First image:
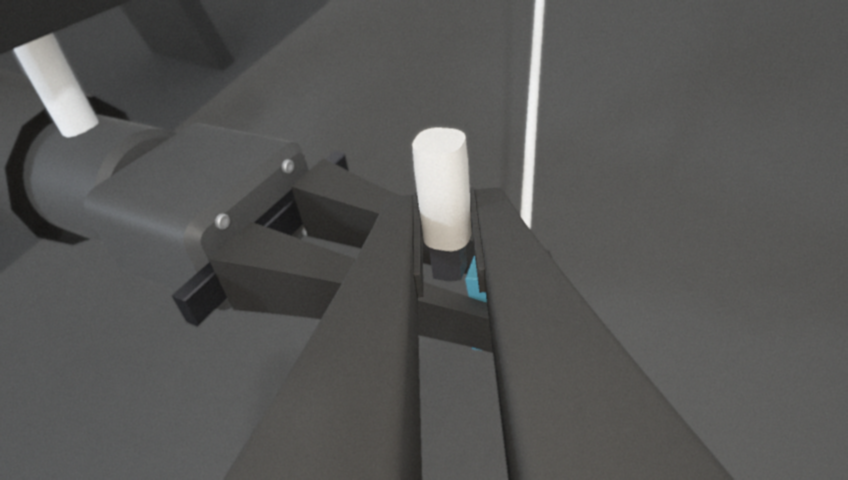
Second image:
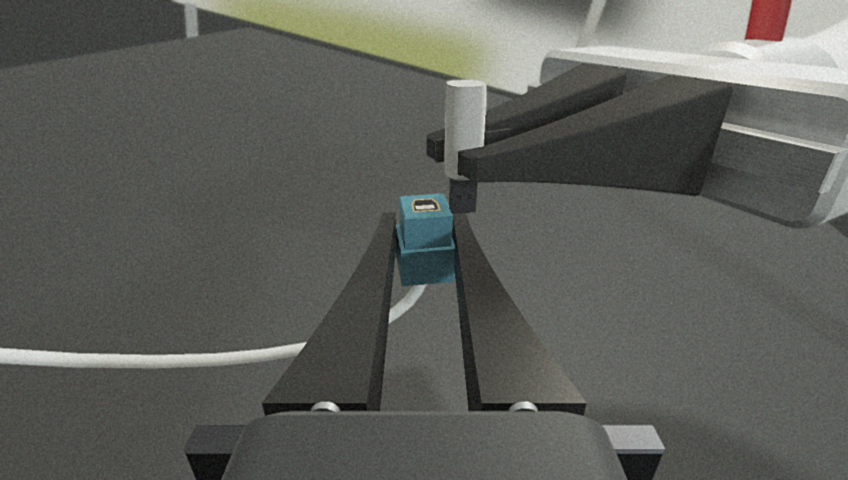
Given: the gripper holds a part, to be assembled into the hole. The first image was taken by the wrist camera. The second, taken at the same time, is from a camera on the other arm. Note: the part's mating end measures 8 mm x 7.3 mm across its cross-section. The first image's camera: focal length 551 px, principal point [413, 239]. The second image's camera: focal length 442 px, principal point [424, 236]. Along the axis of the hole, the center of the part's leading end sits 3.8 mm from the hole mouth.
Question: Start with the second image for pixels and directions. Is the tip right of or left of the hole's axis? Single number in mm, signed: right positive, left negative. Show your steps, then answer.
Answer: Tip at [461, 208], hole at [425, 205]
Gap along the axis ≈ 3.8 mm
Pushed straight in, it lands at [460, 218]
Its miss has a component of 36.0 px right
Scale that way ≈ 2.93 px/mm
Offset = 36.0 / 2.93 = 12.3 mm
=> +12.3

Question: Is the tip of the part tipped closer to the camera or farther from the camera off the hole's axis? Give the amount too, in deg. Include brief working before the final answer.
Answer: Tip at [461, 208]
30 mm back along its center line: [464, 116]
If it were straight, that would be at [467, 119]
The difference has a component of 3.0 px farther from the camera
At about 1.1 px/mm, that's 3.0 / 1.1 = 2.7 mm
Its back end leans asin(2.7 / 30) = 5° that way, so its tip points closer to the camera
=> closer, 5°

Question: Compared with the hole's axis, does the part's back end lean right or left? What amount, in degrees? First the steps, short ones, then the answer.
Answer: Tip at [461, 208]
30 mm back along its center line: [464, 116]
If it were straight, that would be at [467, 119]
The difference has a component of 2.2 px left
At about 3.41 px/mm, that's 2.2 / 3.41 = 0.6 mm
Its back end leans asin(0.6 / 30) = 1° that way, so its tip points right
=> left, 1°

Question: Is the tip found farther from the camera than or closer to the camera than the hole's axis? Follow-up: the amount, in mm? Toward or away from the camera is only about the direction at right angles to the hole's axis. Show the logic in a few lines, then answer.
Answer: The second image: tip at [461, 208], hole at [425, 205]
The first image: tip at [450, 271], hole at [501, 259]
Let g be the gap along the axis, d the offset away from the second image's camera, and s the offset to the right in the second image
s ≈ 12.3 mm
In the second image it looks -1.0 mm out along the axis: 0.87 g + 0.49 d - 0.02 s = -1.0
In the first image it looks -13.4 mm across the axis (right is positive): 0.87 d - 0.5 s = -13.4
Solving: g = 3.8 mm, d = -8.3 mm
=> closer, 8.3 mm

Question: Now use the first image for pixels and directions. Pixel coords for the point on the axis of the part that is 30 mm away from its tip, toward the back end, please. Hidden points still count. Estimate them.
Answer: [442, 176]

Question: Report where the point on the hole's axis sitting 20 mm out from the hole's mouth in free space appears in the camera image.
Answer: [493, 200]

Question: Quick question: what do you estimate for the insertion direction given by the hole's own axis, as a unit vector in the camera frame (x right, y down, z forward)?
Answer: [0.20, 0.77, 0.61]

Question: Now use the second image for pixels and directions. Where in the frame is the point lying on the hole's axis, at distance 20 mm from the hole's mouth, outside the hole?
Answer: [425, 151]

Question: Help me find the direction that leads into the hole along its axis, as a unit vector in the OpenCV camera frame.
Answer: [-0.01, 0.84, 0.55]

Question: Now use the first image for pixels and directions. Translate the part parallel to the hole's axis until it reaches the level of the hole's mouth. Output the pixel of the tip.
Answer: [453, 281]

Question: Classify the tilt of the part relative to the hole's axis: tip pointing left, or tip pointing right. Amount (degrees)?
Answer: left, 5°

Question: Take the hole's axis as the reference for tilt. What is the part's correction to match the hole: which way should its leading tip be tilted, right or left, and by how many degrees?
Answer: Right, 5 degrees

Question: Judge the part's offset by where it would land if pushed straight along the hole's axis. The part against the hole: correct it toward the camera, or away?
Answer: away

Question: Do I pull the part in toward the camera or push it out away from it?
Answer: Push it out away from the camera, 5.6 mm.
